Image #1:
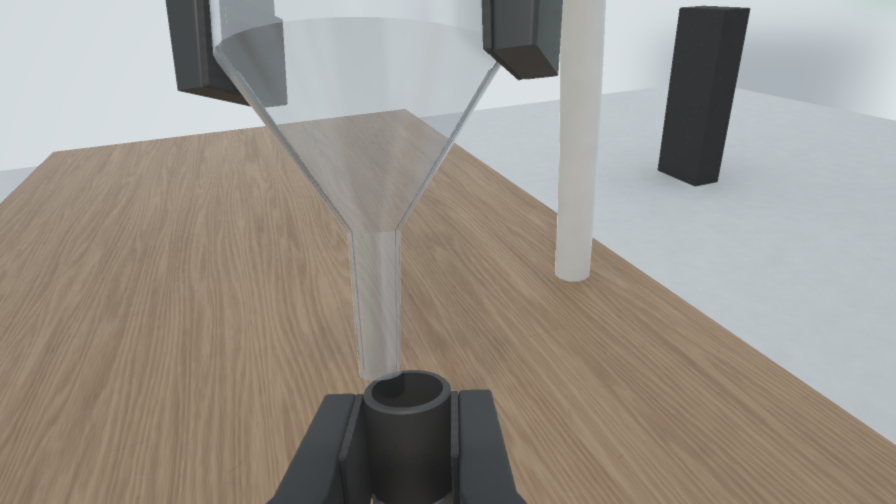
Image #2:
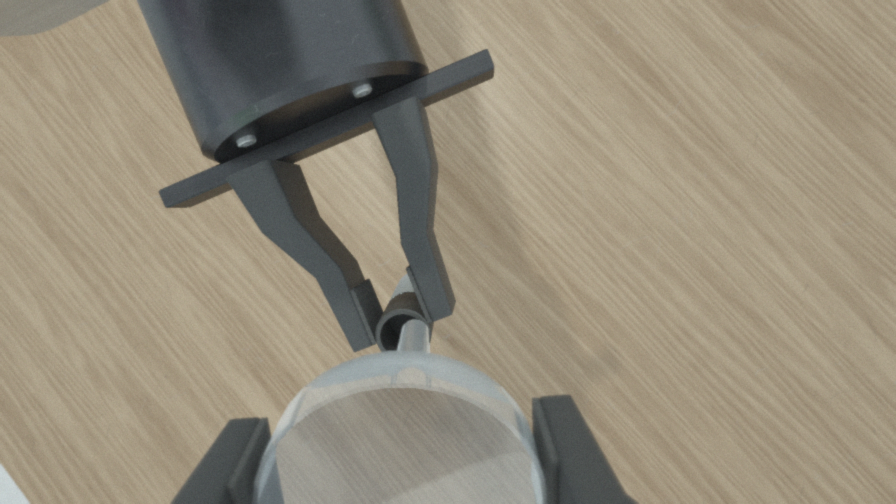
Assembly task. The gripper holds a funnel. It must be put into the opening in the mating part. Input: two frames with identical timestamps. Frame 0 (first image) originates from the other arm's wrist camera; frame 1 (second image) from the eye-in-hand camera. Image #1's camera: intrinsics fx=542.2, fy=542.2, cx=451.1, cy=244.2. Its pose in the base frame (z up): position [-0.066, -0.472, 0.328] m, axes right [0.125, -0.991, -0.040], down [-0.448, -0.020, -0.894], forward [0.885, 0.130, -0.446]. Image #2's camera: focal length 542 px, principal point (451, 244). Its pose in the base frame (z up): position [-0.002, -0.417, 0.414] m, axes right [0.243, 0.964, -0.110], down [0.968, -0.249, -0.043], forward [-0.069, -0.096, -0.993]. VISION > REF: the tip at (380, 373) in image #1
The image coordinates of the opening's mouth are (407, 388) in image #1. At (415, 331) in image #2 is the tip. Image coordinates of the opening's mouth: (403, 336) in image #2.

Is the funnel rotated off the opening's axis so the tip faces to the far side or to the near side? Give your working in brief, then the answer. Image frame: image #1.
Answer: If it were straight, the funnel would be seen about 64° from end-on
It's seen about 72° from end-on
Its rear end leans 72 - 64 = 8° to the far side, so its tip points to the near side
=> Near side
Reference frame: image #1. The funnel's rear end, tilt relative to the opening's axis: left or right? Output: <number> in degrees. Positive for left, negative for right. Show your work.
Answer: Tip at (380, 373)
50 mm back along its center line: (367, 91)
If it were straight, that would be at (358, 85)
The difference has a component of 7.6 px right
At about 6.08 px/mm, that's 7.6 / 6.08 = 1.2 mm
Its rear end leans asin(1.2 / 50) = 1° that way, so its tip points left
=> -1
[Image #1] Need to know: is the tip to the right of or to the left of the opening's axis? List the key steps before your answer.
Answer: Tip at (380, 373), opening at (407, 388)
Gap along the axis ≈ 3.8 mm
Pushed straight in, it lands at (382, 392)
Its miss has a component of 25.5 px left
Scale that way ≈ 5.5 px/mm
Offset = 25.5 / 5.5 = 4.6 mm
=> Left
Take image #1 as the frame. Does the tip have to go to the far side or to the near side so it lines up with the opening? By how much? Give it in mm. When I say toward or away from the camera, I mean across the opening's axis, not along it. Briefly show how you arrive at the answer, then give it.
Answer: Image #1: tip at (380, 373), opening at (407, 388)
Image #2: tip at (415, 331), opening at (403, 336)
Let g be the gap along the axis, d the offset away from image #1's camera, and s the offset to the right in image #1
s ≈ -4.6 mm
In image #1 it looks 3.1 mm out along the axis: 0.88 g + 0.47 d + 0.01 s = 3.1
In image #2 it looks 2.8 mm across the axis (right is positive): 0.75 d - 0.66 s = 2.8
Solving: g = 3.7 mm, d = -0.3 mm
=> 0.3 mm to the far side
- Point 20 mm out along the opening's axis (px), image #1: (400, 285)
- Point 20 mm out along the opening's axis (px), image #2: (394, 363)
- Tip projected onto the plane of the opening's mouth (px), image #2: (416, 327)
